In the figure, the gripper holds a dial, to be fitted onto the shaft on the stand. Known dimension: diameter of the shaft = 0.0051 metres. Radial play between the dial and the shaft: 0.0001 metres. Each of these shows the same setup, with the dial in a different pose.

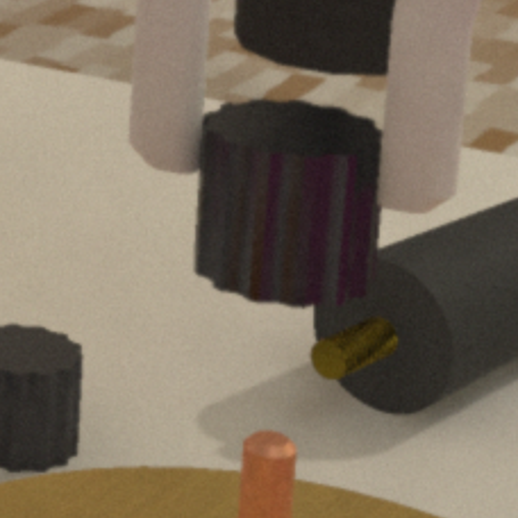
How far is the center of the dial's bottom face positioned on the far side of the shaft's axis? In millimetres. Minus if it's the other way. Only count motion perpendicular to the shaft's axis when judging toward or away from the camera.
0.0
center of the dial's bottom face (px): (282, 272)

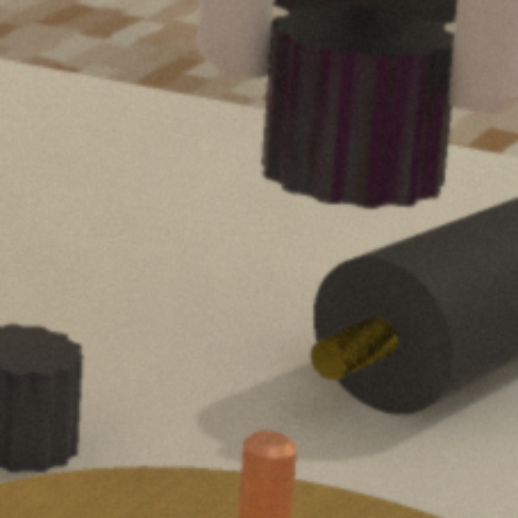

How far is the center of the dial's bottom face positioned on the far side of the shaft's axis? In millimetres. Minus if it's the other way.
3.9
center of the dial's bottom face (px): (351, 176)

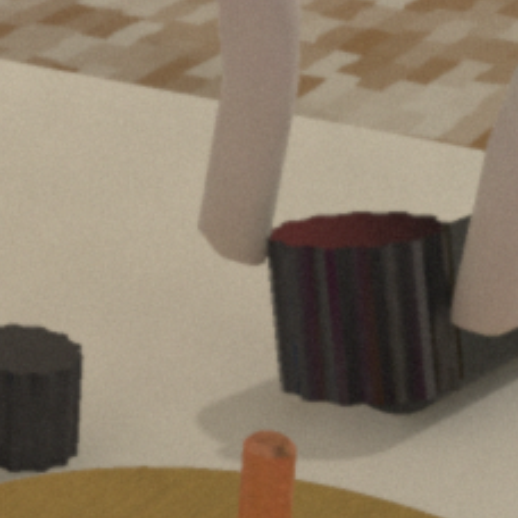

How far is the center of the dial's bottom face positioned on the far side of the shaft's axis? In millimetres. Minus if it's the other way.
-1.6
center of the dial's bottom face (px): (370, 381)

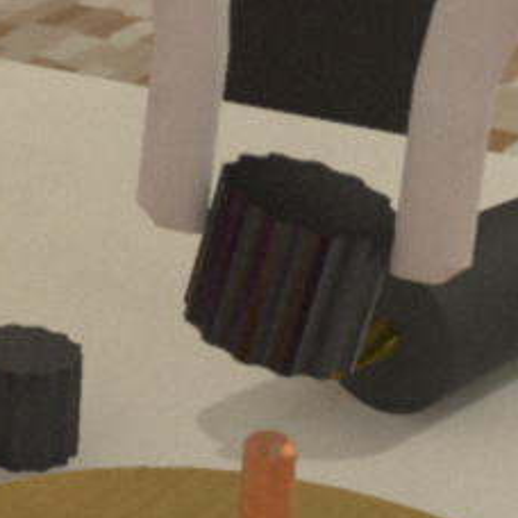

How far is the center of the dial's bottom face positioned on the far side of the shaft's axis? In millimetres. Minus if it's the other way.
-3.0
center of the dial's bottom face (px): (269, 330)
